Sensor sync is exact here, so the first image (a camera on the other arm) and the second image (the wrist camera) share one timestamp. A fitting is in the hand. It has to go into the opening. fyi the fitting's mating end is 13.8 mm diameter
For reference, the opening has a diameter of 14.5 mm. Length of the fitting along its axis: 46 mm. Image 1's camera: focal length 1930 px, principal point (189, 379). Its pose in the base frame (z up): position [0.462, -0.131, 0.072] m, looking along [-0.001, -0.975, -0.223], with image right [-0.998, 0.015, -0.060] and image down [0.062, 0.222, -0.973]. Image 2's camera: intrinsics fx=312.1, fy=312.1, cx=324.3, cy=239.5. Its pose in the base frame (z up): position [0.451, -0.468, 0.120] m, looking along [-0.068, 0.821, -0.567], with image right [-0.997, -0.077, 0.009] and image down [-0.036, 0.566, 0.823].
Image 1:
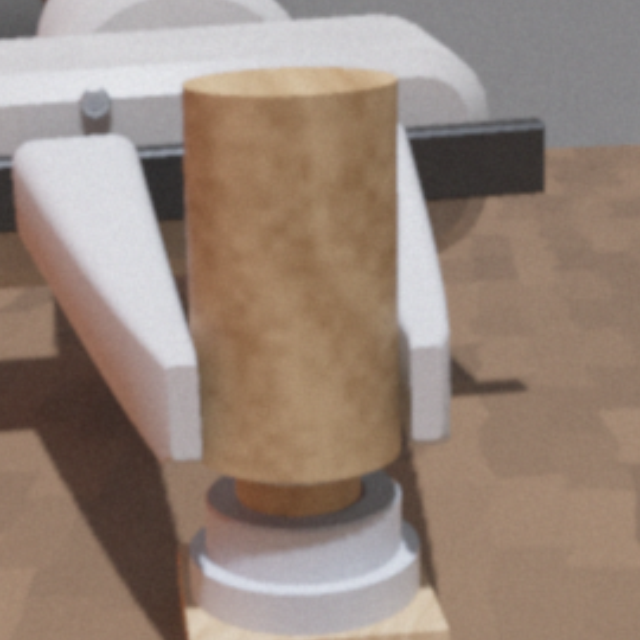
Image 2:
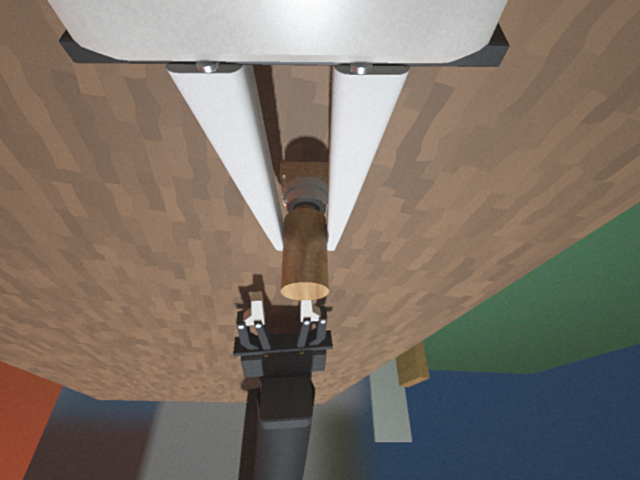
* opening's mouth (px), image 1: (301, 491)
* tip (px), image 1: (298, 495)
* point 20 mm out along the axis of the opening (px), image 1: (295, 321)
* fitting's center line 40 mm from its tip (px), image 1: (290, 136)
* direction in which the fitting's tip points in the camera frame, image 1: [0.04, 0.96, 0.28]
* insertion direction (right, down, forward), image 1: [0.05, 0.94, 0.33]
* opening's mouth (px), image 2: (306, 209)
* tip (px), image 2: (305, 212)
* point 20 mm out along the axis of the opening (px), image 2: (305, 242)
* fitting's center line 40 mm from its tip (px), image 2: (304, 280)
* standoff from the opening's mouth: 1 mm
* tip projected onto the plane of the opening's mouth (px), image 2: (305, 211)
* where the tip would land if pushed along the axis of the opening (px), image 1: (298, 500)
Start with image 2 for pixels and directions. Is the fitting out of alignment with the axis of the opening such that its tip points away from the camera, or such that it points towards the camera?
away
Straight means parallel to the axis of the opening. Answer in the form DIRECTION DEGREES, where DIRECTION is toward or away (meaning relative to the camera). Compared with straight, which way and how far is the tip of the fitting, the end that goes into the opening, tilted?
away 3
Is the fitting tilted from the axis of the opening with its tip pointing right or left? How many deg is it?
left, 1°
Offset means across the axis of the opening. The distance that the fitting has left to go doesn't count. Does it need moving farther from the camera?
No.
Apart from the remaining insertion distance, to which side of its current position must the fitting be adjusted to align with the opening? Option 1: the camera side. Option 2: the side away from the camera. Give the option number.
1
